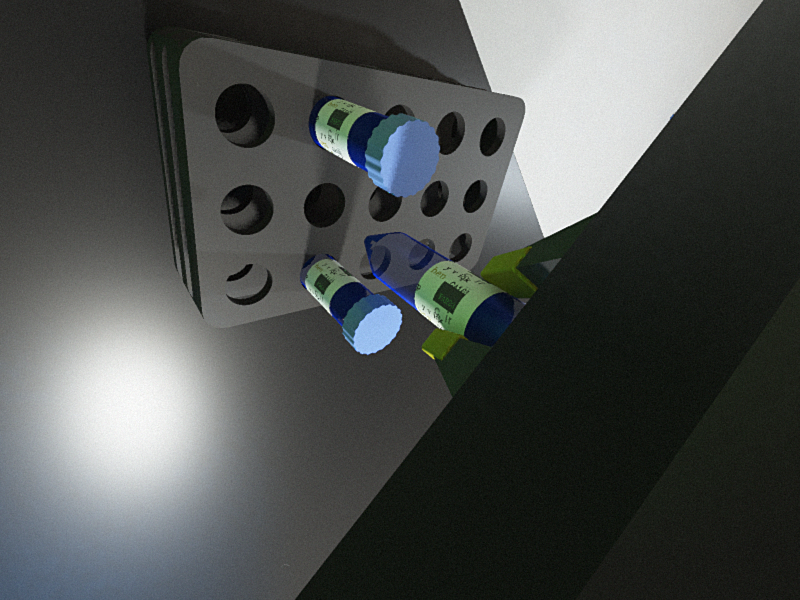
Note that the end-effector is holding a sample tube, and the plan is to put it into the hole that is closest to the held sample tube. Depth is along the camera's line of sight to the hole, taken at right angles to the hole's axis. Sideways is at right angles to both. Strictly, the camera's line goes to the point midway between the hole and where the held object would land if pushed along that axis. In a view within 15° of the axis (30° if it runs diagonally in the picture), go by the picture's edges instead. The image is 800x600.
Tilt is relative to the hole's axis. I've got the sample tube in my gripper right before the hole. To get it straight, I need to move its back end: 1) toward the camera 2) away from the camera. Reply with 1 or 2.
2

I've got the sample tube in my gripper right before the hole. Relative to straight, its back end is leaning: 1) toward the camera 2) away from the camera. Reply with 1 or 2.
1

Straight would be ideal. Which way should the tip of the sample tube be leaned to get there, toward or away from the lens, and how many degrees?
Toward the lens, 7°

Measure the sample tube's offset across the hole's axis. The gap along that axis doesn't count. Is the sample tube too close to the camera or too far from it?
Too far

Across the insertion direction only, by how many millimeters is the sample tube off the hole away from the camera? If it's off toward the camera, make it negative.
+4.8 mm

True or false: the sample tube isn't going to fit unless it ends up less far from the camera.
True

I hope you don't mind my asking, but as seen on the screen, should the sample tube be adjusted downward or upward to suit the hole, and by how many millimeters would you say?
Upward, 1.0 mm

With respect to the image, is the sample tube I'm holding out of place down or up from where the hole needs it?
down
